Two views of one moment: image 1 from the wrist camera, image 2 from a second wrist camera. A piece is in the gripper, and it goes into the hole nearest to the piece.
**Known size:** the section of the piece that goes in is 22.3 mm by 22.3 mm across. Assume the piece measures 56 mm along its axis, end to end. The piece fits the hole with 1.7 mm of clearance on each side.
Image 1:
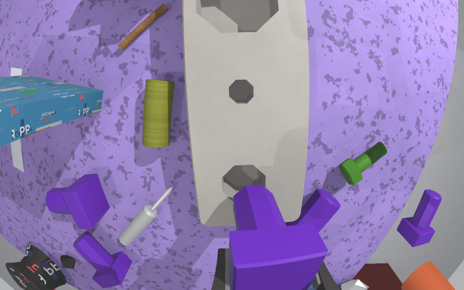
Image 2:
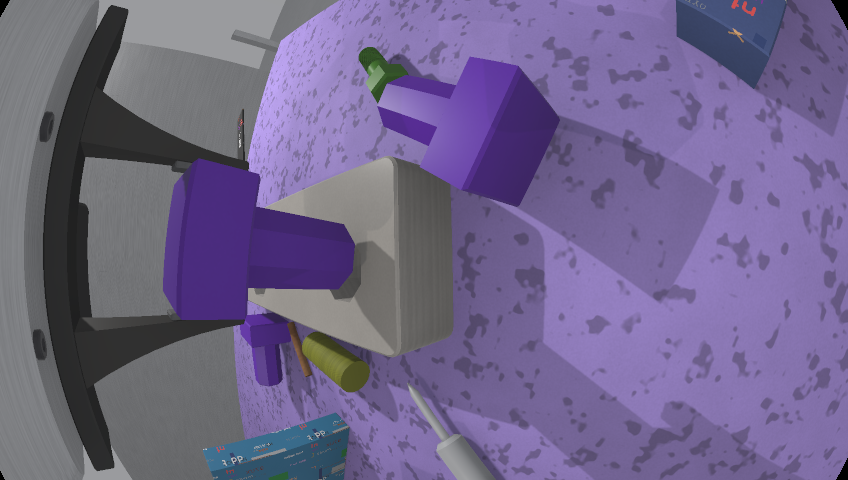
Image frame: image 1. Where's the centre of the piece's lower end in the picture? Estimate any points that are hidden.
(252,200)

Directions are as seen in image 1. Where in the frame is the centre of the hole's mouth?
(244,185)

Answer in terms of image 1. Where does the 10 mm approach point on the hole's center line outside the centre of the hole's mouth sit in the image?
(245,193)

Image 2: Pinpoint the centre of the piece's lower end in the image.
(335,256)

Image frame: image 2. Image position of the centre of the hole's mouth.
(340,267)

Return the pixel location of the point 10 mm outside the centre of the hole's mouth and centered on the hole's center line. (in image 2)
(318,268)

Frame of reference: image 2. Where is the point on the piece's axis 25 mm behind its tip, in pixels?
(272,249)

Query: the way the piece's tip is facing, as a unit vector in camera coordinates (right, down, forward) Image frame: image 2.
[0.57, 0.11, 0.81]

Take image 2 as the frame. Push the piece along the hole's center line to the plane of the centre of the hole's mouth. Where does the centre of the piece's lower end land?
(350,256)

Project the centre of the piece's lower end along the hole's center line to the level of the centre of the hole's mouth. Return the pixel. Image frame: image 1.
(251,194)

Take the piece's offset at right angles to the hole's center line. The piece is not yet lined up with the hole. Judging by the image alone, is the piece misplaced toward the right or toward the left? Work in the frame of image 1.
Toward the right

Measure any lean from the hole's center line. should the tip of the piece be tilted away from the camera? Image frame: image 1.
yes

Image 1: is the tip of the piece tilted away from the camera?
no

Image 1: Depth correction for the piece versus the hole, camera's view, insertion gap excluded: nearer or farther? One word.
nearer

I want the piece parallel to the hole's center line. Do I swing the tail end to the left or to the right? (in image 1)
Left

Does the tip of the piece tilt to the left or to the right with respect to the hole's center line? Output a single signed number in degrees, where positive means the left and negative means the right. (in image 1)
+4.0
